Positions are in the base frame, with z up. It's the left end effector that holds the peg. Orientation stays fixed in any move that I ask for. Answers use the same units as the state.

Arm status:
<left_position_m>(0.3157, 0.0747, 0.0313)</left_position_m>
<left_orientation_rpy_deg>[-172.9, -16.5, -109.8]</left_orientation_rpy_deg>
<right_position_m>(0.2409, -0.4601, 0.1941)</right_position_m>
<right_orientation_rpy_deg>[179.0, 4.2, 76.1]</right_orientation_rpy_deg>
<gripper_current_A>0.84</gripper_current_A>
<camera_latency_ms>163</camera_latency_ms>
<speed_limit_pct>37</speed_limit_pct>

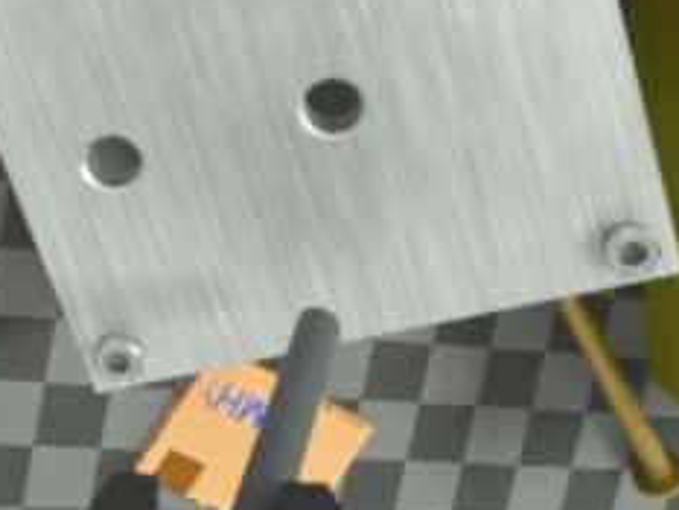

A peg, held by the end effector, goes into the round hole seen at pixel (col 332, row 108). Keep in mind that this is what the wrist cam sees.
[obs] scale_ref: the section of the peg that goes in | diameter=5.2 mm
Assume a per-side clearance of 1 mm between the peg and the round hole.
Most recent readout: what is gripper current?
0.84 A
